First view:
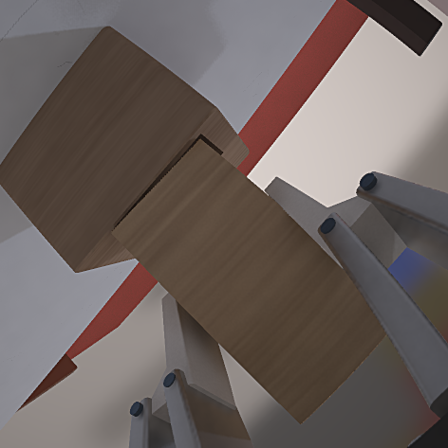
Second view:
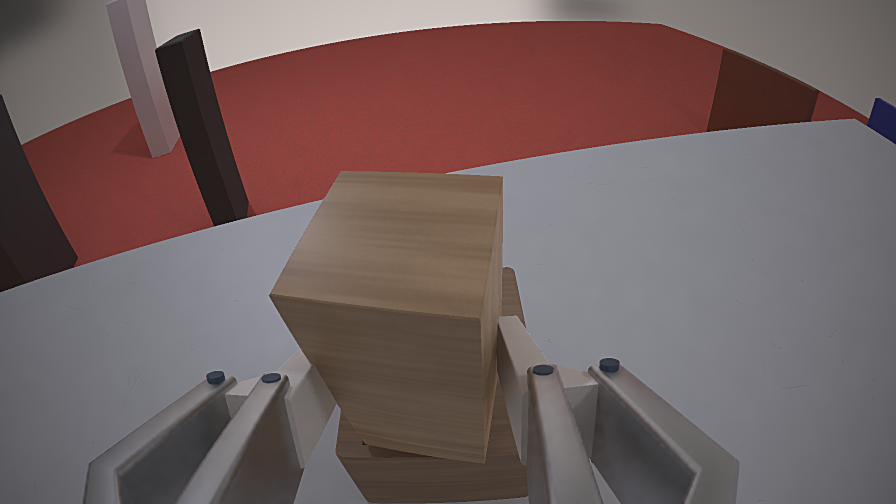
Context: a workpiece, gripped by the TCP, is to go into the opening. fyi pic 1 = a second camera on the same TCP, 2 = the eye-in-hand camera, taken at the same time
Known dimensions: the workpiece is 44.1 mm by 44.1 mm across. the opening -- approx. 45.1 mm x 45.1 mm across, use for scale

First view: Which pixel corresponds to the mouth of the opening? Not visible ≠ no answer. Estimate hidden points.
[176, 186]

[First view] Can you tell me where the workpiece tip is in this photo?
[169, 201]

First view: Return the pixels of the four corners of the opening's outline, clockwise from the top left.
[200, 133], [223, 152], [158, 226], [118, 229]

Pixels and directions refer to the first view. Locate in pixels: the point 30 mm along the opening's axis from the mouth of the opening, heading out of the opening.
[231, 238]

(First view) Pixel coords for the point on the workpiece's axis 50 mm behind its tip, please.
[265, 291]

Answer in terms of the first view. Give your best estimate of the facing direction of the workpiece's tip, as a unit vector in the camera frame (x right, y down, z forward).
[-0.66, -0.65, 0.39]

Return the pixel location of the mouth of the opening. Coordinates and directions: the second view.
[422, 393]

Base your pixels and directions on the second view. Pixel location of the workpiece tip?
[435, 401]

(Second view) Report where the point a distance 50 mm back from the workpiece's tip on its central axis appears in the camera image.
[417, 328]

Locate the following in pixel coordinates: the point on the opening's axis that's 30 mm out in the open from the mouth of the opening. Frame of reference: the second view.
[414, 348]

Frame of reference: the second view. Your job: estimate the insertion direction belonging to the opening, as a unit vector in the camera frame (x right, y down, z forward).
[0.05, 0.77, 0.64]

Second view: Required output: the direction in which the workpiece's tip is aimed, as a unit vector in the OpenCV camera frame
[0.08, 0.70, 0.71]

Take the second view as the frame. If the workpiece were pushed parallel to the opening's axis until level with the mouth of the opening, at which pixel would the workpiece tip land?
[436, 406]

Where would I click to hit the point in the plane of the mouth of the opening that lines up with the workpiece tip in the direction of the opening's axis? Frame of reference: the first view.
[163, 195]

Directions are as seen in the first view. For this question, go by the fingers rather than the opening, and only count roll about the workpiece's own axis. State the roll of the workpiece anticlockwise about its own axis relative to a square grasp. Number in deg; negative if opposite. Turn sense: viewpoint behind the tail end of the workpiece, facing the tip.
-12

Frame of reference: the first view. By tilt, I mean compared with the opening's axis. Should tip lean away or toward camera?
toward

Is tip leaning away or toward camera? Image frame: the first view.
away

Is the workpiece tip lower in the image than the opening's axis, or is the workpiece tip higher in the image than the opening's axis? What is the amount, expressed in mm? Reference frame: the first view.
lower, 6 mm

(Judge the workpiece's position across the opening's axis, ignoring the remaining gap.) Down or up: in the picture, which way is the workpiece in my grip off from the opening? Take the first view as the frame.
down

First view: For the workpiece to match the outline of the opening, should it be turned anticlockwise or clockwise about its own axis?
anticlockwise

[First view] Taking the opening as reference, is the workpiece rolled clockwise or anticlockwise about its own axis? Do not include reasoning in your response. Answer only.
clockwise

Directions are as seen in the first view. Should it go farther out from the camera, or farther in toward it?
Farther out from the camera, 5 mm.

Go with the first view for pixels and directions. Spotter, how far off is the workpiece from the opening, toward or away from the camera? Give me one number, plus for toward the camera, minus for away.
+5 mm
